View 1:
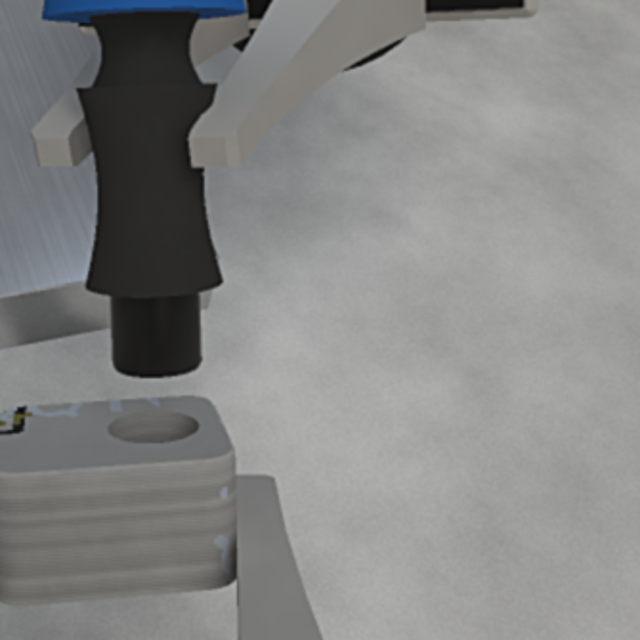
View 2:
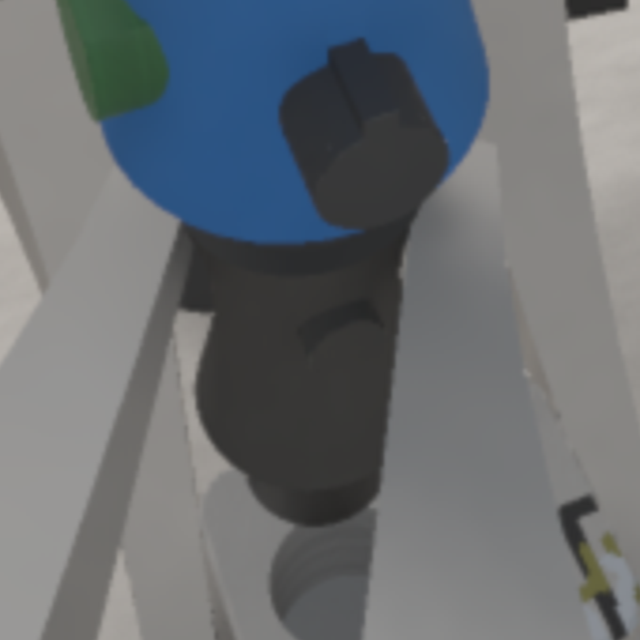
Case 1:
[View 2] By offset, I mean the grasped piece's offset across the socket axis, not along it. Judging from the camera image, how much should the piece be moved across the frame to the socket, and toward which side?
1.9 mm toward the right

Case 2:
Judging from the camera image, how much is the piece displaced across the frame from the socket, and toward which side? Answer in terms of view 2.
1.9 mm toward the left

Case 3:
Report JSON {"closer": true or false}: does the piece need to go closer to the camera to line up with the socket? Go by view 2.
{"closer": true}
